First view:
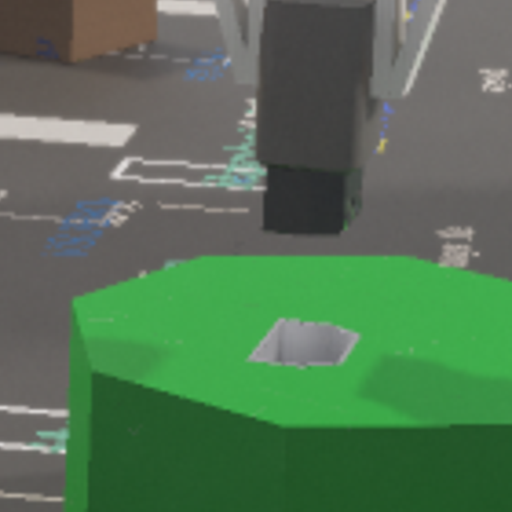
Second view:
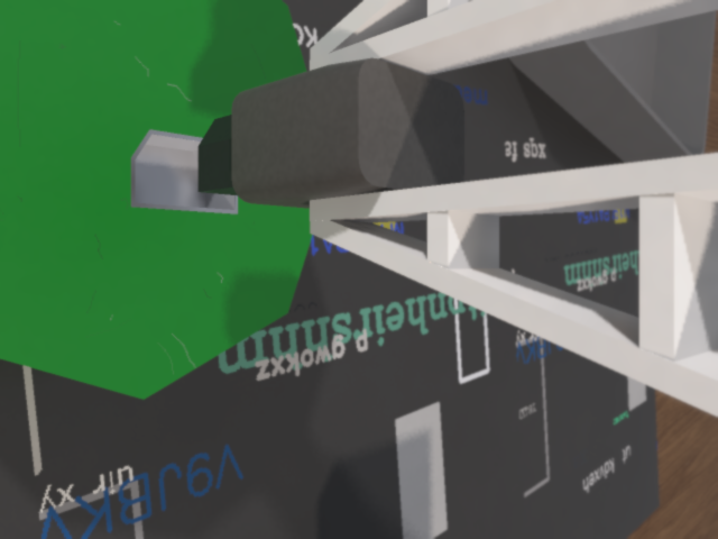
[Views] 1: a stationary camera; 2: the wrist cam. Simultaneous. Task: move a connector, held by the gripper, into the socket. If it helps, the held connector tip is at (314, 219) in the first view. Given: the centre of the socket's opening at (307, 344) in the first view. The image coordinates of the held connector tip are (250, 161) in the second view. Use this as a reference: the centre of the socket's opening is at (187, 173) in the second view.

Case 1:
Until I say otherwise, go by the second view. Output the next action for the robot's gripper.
It's lined up and straight, so push it straight in.
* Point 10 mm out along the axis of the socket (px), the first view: (311, 274)
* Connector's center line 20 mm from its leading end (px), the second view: (345, 144)
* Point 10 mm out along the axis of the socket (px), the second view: (222, 167)
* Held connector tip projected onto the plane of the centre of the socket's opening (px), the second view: (186, 173)
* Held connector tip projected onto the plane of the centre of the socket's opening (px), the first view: (307, 343)
